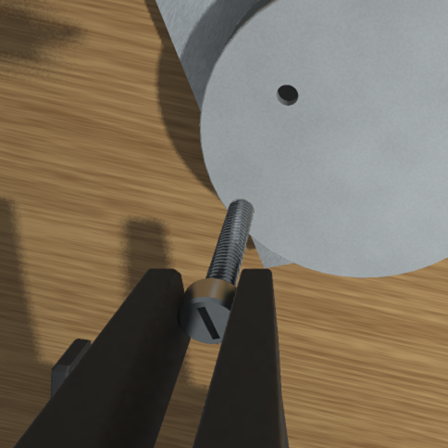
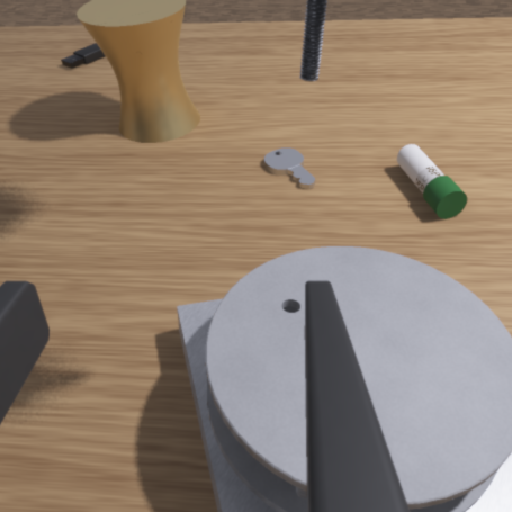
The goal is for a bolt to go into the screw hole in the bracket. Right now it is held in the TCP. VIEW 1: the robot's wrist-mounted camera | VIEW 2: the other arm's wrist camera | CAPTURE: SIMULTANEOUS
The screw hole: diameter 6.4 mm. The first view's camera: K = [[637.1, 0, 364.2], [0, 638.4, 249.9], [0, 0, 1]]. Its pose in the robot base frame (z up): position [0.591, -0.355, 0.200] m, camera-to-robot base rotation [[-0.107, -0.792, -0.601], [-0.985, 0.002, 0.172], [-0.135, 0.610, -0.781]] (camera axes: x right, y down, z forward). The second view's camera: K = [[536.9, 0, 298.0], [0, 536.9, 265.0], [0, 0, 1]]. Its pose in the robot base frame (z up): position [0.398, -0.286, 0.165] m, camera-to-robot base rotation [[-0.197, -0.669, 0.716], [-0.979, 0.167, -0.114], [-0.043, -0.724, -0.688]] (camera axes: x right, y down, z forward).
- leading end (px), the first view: [241, 209]
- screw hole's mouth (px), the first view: [287, 95]
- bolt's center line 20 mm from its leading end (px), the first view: [222, 275]
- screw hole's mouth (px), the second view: [291, 306]
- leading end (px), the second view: [308, 78]
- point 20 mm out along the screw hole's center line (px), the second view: [296, 260]
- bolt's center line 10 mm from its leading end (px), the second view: [313, 38]
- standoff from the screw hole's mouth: 74 mm
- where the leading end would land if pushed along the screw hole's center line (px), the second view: [287, 288]
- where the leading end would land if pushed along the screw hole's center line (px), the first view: [282, 67]
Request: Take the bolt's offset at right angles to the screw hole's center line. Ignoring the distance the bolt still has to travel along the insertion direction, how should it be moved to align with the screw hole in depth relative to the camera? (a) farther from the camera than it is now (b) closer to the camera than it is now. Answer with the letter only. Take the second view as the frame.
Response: b
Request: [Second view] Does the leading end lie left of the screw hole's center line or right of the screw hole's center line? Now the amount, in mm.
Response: 2 mm left
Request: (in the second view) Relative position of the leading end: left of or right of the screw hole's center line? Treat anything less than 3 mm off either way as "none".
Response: none
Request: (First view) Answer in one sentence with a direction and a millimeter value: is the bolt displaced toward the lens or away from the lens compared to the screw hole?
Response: It is displaced 8 mm toward the lens.
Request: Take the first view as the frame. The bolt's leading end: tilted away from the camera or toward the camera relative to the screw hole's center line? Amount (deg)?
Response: 0.0°
